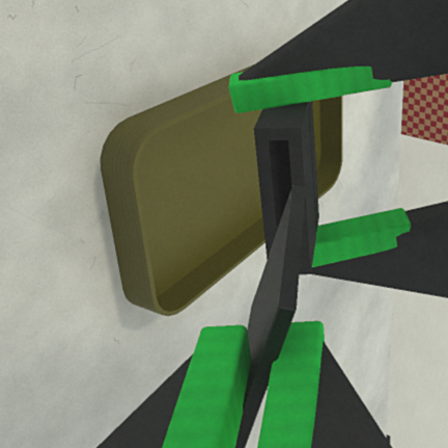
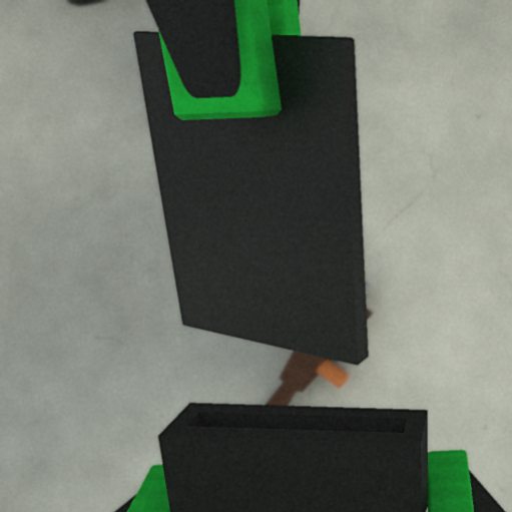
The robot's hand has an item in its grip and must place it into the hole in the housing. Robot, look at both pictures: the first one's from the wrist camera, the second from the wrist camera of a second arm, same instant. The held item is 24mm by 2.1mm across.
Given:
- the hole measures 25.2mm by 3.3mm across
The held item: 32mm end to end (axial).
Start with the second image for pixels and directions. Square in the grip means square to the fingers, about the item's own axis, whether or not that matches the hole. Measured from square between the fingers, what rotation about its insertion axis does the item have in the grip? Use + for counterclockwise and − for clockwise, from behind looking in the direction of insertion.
-21°
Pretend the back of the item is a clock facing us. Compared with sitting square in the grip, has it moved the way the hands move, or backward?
It has moved the way the hands move, 21°.
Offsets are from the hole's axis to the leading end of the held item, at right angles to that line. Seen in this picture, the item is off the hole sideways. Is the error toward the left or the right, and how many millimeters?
Toward the left, 2.3 mm
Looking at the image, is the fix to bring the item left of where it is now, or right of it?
The fix is to bring it right.
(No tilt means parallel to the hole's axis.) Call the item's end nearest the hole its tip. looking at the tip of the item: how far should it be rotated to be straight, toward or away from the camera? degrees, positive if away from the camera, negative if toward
-3°
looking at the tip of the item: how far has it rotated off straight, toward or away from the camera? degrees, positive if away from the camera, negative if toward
+3°
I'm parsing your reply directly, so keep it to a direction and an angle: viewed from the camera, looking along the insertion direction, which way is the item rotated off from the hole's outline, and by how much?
clockwise 21°
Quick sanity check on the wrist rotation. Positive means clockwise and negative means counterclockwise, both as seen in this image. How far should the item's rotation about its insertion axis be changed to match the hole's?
-21°
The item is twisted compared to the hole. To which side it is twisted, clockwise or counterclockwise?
Clockwise
